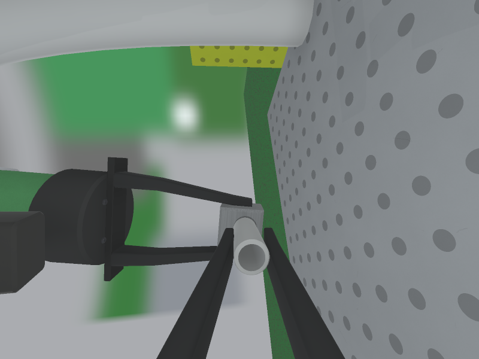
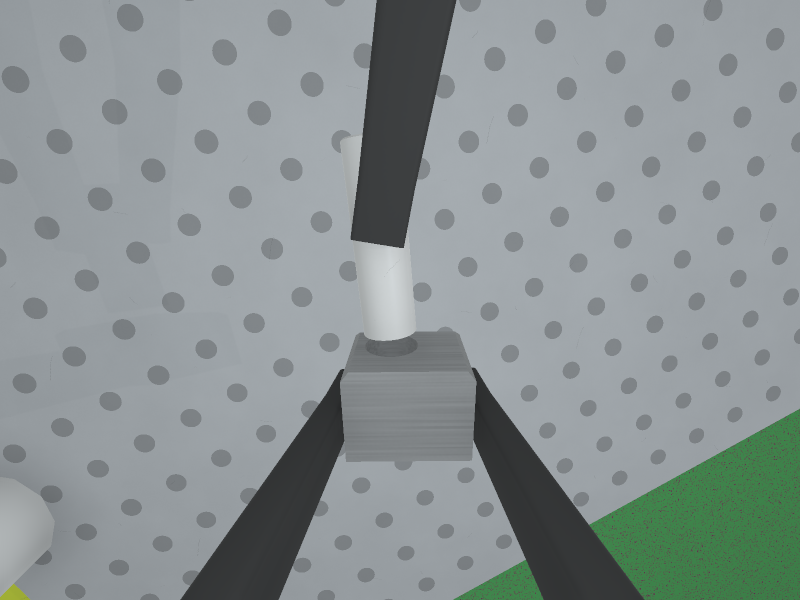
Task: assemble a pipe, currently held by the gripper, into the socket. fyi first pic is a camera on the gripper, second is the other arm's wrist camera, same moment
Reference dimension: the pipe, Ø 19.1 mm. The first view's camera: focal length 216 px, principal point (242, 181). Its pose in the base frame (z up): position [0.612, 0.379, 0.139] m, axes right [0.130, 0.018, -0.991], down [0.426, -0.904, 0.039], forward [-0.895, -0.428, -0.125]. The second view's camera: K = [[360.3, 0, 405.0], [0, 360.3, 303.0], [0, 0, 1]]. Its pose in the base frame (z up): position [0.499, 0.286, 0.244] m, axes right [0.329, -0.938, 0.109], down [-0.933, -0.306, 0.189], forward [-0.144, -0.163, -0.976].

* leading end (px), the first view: (244, 229)
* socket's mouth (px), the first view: (245, 227)
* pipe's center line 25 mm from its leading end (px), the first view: (246, 237)
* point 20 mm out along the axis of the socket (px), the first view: (245, 235)
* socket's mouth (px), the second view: (391, 345)
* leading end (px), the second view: (390, 330)
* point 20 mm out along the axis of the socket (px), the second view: (390, 293)
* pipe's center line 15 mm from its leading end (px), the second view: (386, 291)
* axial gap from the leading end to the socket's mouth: 5.9 mm
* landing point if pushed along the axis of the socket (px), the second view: (390, 345)
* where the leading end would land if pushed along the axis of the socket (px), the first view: (244, 227)
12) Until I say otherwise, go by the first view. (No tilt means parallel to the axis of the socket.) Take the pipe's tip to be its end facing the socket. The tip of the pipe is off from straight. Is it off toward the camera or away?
away
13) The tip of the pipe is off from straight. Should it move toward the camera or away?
toward
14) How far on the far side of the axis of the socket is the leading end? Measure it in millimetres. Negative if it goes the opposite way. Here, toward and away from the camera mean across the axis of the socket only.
-0.4
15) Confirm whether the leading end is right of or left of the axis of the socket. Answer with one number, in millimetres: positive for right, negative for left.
-0.4
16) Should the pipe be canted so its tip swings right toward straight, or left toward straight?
Right
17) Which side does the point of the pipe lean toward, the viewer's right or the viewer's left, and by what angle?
The viewer's left, 2.6°
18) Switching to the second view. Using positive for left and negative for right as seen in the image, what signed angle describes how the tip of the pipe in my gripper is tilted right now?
-4.2°
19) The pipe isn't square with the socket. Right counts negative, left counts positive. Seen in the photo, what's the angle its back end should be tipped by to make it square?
-4.2°
